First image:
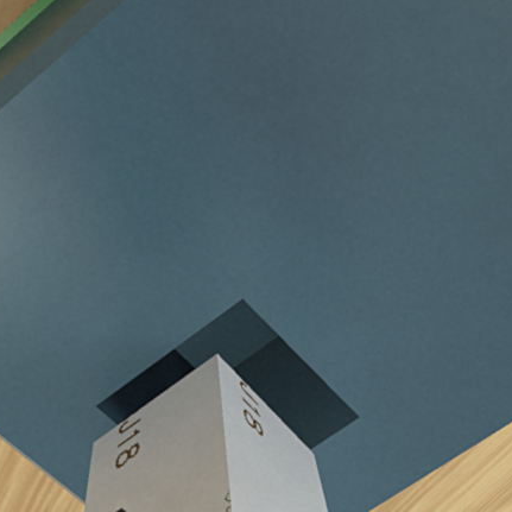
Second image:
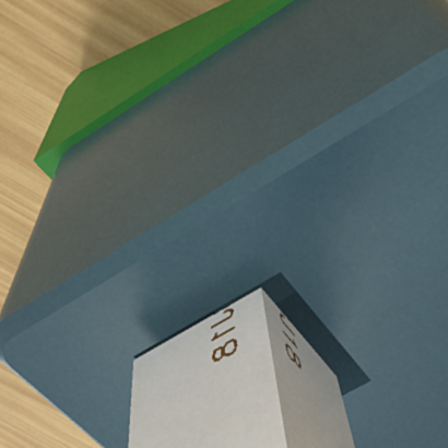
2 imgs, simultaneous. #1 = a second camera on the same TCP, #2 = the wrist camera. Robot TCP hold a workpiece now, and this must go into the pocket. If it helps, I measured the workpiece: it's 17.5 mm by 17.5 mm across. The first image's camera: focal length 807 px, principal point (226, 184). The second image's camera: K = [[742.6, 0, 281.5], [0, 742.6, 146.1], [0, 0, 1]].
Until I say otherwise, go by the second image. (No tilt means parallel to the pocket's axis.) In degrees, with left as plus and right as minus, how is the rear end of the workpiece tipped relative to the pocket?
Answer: -3°

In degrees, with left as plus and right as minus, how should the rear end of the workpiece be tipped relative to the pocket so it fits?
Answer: +3°

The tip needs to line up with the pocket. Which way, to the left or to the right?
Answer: Right

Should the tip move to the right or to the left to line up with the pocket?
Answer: Right

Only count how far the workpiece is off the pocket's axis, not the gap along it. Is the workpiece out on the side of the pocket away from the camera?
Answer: No

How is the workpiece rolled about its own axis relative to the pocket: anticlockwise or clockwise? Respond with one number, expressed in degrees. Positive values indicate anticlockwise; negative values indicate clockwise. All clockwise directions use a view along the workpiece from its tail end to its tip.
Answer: -1

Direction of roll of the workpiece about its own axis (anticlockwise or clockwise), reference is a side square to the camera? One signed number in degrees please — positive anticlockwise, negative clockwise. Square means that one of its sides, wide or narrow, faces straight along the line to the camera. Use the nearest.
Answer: 29

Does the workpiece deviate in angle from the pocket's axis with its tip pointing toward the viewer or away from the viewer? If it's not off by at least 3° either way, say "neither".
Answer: neither

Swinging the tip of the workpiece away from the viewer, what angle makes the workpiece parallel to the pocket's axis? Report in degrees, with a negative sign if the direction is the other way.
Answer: 1
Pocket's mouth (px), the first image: (229, 411)
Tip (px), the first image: (205, 447)
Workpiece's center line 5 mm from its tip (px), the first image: (206, 478)
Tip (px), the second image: (238, 367)
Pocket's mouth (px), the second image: (255, 368)
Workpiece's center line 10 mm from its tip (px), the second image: (245, 435)
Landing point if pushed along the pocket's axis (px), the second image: (237, 350)
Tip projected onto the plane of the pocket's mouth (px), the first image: (204, 430)

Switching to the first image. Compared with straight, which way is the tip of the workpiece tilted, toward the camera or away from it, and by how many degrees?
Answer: Away from the camera, 3°

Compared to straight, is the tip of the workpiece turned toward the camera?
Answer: No
